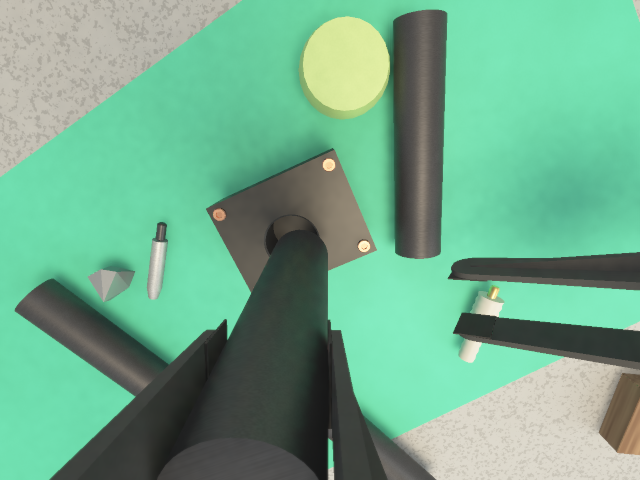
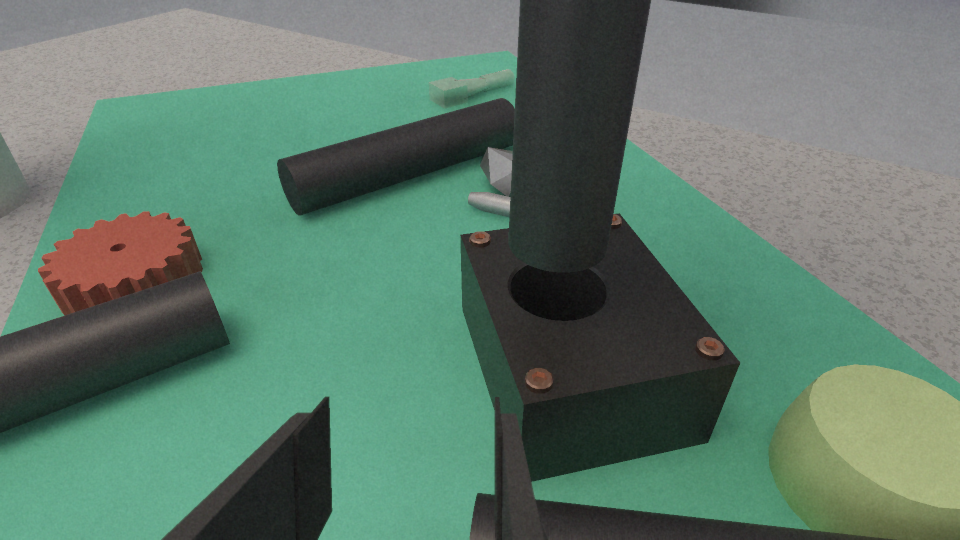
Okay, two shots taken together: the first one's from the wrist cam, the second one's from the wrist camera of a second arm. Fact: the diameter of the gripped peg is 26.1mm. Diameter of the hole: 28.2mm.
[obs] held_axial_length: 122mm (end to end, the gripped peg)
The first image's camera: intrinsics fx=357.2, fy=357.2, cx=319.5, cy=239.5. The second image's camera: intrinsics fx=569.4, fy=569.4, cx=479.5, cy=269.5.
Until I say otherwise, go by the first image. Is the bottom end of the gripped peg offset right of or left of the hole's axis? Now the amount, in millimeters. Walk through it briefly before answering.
Tip at (300, 256), hole at (292, 242)
Gap along the axis ≈ 19.3 mm
Pushed straight in, it lands at (302, 244)
Its miss has a component of 11.1 px right
Scale that way ≈ 1.9 px/mm
Offset = 11.1 / 1.9 = 5.8 mm
Answer: 5.8 mm right

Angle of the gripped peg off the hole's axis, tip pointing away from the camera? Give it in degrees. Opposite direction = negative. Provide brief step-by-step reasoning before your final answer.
If it were straight, the gripped peg would be seen about 19° from end-on
It's seen about 18° from end-on
Its back end leans 19 - 18 = 1° closer to the camera, so its tip points farther from the camera
Answer: 1

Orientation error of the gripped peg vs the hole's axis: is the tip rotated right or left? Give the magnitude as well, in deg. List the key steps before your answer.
Tip at (300, 256)
50 mm back along its center line: (290, 301)
If it were straight, that would be at (292, 302)
The difference has a component of 2.6 px left
At about 2.92 px/mm, that's 2.6 / 2.92 = 0.9 mm
Its back end leans asin(0.9 / 50) = 1° that way, so its tip points right
Answer: 1° right

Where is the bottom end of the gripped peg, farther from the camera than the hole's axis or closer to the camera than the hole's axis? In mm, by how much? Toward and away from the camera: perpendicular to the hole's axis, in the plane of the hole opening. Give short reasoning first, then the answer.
The first image: tip at (300, 256), hole at (292, 242)
The second image: tip at (557, 242), hole at (558, 286)
Let g be the gap along the axis, d the offset away from the first image's camera, and s the offset to the right in the first image
s ≈ 5.9 mm
In the first image it looks 5.3 mm out along the axis: 0.29 g + 0.96 d - 0.05 s = 5.3
In the second image it looks 11.4 mm out along the axis: 0.78 g + 0.16 d - 0.61 s = 11.4
Solving: g = 19.2 mm, d = 0.0 mm
Answer: 0.0 mm
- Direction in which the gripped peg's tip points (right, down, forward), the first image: [0.02, -0.26, 0.96]
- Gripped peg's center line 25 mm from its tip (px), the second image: (567, 156)
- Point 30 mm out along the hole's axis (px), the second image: (567, 197)
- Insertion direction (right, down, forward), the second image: [0.00, 0.79, 0.61]
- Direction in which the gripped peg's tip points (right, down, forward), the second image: [-0.01, 0.80, 0.60]
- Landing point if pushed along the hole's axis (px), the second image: (551, 297)
